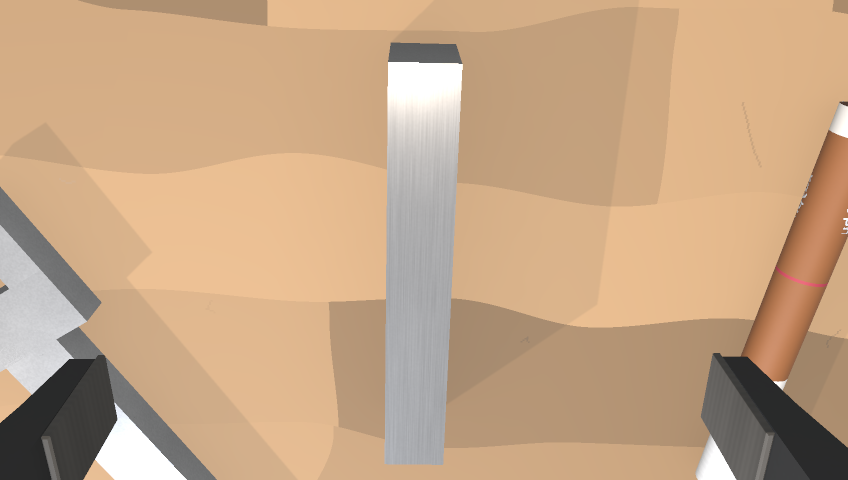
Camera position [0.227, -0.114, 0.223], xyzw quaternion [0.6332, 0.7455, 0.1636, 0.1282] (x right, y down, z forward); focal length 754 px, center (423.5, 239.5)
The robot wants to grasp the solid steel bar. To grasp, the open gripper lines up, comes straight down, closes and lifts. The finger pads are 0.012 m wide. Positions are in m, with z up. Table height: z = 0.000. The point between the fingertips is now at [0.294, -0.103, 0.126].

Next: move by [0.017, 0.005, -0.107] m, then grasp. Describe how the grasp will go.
It's held firmly, and lifts cleanly.

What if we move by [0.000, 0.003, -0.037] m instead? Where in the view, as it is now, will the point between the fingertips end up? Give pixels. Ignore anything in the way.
[424, 279]

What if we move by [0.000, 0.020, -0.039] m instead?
[508, 288]
